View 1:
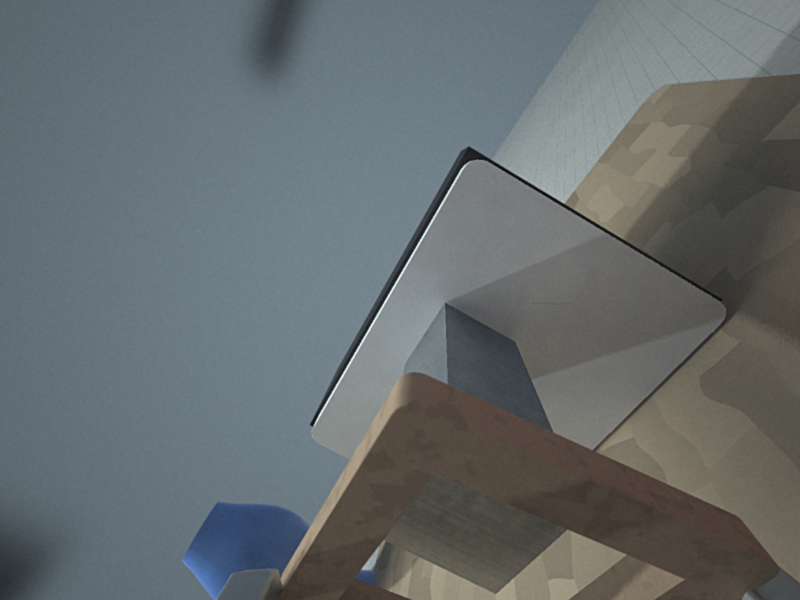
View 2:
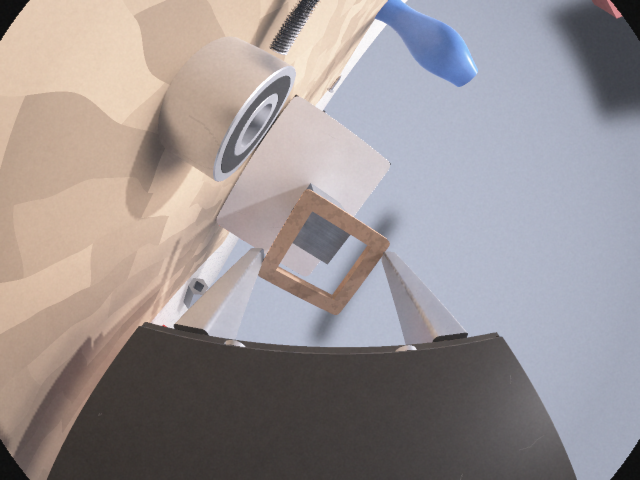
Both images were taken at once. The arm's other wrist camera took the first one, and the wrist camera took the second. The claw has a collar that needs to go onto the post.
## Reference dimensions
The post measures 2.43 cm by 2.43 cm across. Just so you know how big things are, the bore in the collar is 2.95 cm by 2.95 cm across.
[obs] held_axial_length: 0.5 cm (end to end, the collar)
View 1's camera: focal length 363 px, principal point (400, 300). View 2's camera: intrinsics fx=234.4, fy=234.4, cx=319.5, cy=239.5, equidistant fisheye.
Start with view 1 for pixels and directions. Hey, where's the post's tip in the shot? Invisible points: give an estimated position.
(474, 524)
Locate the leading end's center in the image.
(482, 553)
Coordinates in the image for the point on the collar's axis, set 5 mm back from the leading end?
(487, 597)
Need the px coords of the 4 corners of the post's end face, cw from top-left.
(449, 440), (587, 512), (495, 594), (374, 535)
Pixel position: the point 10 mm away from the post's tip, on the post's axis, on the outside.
(481, 592)
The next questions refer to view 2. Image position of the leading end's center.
(322, 254)
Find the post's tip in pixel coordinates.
(321, 232)
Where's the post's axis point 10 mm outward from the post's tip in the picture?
(323, 239)
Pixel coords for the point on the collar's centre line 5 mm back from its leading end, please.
(323, 259)
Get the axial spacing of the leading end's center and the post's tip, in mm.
10
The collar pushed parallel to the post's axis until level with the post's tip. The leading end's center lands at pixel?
(320, 246)
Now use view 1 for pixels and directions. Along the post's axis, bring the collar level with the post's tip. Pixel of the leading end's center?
(475, 490)
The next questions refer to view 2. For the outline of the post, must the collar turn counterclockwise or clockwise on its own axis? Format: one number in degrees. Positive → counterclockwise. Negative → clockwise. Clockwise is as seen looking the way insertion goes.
-3
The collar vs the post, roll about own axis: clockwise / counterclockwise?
counterclockwise
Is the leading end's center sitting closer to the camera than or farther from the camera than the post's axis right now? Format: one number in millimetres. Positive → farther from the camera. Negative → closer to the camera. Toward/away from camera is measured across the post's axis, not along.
7
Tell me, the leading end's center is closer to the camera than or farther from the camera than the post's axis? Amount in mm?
7 mm farther
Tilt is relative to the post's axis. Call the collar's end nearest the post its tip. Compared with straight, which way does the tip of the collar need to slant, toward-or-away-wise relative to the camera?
Toward the camera
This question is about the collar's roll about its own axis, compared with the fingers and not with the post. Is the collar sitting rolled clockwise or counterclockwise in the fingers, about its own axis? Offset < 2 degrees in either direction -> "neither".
clockwise
